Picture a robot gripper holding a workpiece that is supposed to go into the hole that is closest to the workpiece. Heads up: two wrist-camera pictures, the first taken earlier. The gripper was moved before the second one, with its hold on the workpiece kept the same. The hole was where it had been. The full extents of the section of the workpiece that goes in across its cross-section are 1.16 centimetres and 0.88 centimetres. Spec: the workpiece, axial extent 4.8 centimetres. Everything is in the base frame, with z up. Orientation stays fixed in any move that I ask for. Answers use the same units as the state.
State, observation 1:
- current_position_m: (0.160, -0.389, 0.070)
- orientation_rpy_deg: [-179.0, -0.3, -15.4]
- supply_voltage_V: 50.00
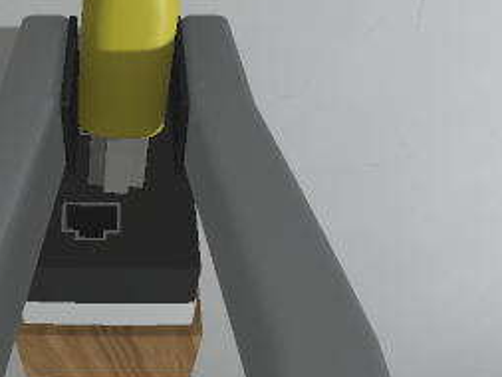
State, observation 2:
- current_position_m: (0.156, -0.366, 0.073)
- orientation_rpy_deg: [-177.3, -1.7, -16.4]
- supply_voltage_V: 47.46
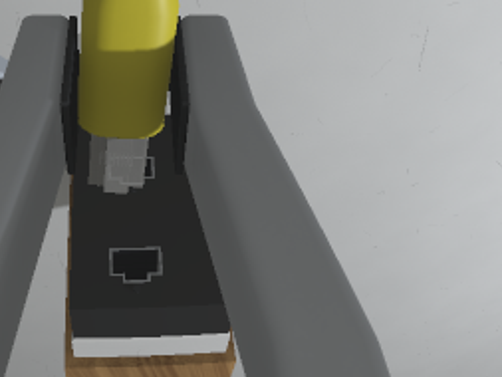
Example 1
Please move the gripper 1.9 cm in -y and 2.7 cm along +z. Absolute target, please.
(0.156, -0.385, 0.100)
